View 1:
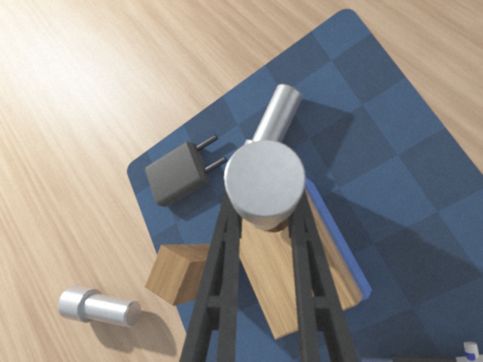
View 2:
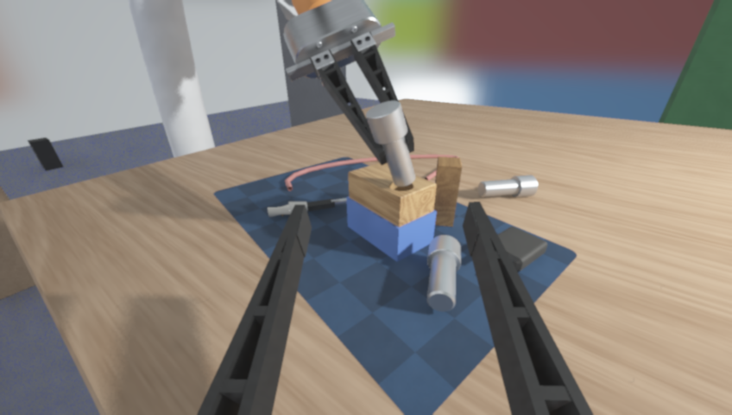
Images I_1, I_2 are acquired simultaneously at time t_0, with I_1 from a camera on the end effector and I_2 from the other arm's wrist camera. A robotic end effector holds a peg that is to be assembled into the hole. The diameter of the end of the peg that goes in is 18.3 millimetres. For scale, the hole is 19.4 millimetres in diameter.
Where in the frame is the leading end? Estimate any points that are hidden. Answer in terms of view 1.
[264, 211]

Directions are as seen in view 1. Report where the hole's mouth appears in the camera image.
[272, 212]

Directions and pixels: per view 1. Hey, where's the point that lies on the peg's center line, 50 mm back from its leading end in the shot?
[264, 186]

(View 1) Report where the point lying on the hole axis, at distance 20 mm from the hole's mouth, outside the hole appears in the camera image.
[258, 209]

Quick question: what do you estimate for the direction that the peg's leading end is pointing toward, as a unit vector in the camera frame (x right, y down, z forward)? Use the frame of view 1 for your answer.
[0.06, 0.26, 0.96]

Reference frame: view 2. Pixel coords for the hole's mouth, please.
[401, 185]

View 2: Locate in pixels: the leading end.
[404, 180]

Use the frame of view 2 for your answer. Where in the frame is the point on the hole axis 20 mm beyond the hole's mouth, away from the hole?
[402, 162]

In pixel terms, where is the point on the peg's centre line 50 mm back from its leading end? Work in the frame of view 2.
[387, 125]

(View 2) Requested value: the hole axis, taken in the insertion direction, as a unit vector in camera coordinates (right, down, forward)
[0.01, 0.88, 0.48]

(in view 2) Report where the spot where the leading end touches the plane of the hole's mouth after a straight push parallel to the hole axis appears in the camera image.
[404, 185]

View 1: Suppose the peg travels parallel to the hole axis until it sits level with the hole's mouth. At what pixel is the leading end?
[267, 212]

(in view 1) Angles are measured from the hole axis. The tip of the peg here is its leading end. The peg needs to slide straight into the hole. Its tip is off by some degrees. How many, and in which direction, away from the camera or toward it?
18.2 degrees, away from the camera.

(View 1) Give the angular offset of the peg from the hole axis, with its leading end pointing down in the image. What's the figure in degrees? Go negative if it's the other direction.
9.7

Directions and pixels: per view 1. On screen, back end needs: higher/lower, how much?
Lower, 9.7°

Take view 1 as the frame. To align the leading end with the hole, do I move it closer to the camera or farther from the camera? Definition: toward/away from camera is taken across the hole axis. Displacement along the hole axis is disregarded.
closer
